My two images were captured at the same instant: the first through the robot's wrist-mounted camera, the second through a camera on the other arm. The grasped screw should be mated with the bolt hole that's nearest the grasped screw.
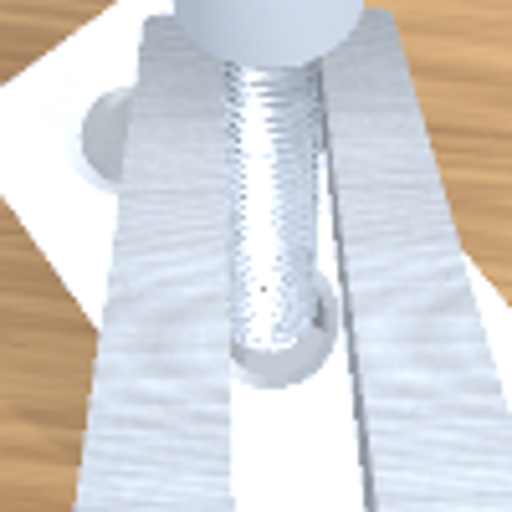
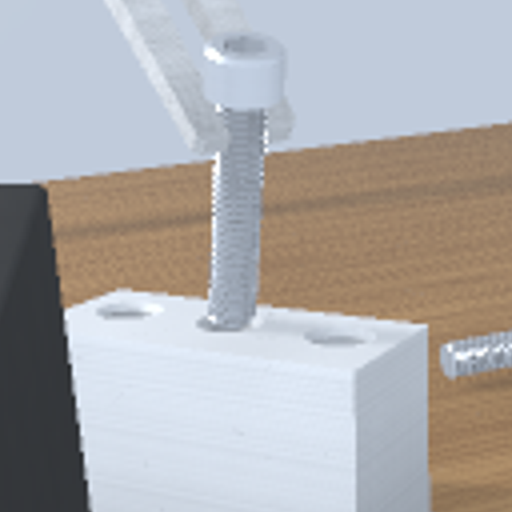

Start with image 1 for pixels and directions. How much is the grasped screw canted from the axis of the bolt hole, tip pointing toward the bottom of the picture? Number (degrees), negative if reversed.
20.0
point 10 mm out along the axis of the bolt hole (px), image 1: [263, 301]
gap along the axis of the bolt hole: 2 mm
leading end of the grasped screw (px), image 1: [266, 310]
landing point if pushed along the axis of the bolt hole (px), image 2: [232, 323]
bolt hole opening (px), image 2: [230, 322]
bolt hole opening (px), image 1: [270, 318]
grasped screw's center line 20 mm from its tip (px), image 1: [267, 203]
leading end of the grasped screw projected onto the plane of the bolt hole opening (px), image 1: [267, 313]
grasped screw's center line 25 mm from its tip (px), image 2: [237, 210]
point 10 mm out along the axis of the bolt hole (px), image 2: [228, 275]
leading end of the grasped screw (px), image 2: [231, 314]
